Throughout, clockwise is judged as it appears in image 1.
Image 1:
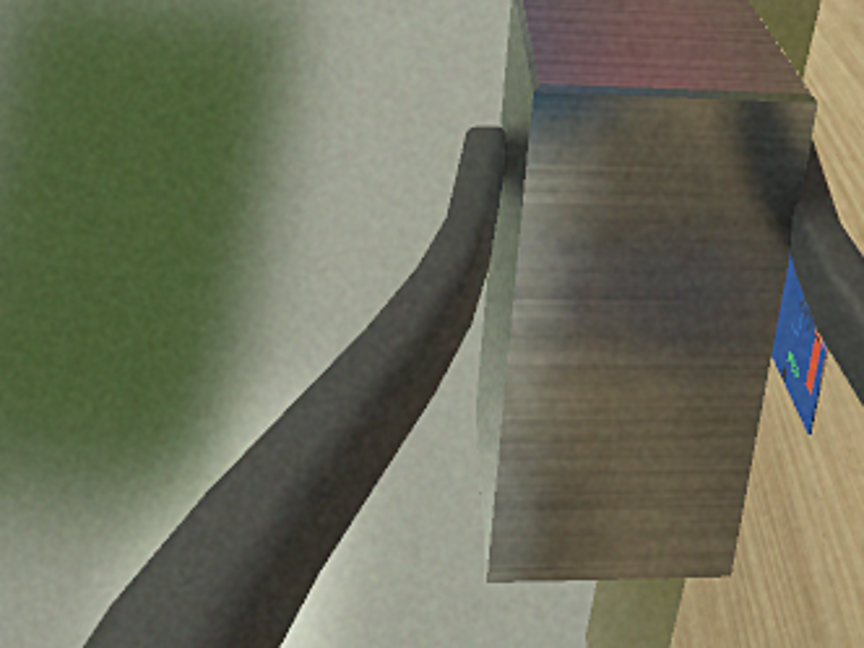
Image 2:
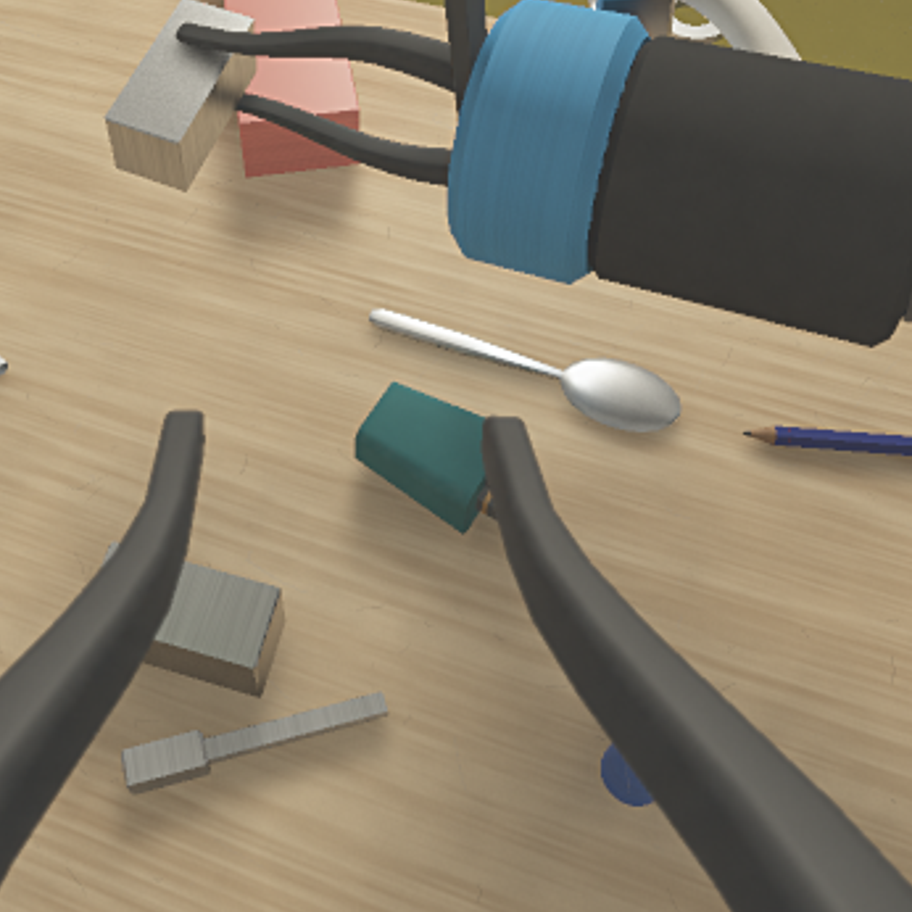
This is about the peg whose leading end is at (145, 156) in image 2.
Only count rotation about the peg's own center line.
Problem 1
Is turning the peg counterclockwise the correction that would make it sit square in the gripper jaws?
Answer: no
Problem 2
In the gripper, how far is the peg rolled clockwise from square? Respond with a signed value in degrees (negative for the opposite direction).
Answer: -8
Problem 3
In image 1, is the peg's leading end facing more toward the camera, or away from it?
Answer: away
